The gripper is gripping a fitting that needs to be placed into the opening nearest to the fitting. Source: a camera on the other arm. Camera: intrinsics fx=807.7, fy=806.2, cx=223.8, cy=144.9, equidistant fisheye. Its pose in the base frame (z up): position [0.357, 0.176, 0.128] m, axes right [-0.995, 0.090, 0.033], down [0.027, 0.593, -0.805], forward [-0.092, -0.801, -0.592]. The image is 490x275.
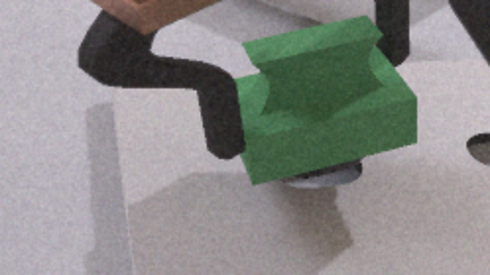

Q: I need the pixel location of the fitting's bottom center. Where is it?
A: [321, 155]
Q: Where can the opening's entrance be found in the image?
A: [316, 166]
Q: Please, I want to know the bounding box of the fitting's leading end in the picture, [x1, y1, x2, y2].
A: [277, 133, 365, 178]
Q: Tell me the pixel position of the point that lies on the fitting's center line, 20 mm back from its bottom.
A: [315, 86]
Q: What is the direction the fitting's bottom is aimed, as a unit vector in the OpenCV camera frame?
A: [0.13, 0.79, 0.60]
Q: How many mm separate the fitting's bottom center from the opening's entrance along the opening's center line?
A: 5.1 mm
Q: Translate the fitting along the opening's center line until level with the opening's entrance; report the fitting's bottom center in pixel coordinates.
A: [319, 171]
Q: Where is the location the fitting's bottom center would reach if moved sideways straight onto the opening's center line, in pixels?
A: [318, 149]
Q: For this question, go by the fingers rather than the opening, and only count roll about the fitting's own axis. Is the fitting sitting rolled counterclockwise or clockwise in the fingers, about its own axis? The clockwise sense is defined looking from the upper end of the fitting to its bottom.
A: clockwise
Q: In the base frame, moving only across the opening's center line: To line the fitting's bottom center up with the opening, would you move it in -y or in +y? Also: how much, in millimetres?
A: 2.2 mm -y
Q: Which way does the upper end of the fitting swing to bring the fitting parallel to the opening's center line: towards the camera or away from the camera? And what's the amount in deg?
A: 3° away
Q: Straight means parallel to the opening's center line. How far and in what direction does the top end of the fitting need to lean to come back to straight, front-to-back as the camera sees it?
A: 3° away from the camera
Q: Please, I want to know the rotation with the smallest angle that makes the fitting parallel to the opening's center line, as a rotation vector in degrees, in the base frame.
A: [0, -10, 0]
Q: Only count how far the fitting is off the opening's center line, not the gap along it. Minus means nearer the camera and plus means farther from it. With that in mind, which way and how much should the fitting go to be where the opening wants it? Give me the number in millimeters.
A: +2.1 mm
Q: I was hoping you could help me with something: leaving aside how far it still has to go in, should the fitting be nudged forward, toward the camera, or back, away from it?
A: back
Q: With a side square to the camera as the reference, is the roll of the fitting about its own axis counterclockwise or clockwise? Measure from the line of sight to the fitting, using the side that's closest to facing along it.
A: counterclockwise
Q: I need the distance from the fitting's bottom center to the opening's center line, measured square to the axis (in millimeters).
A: 2.2
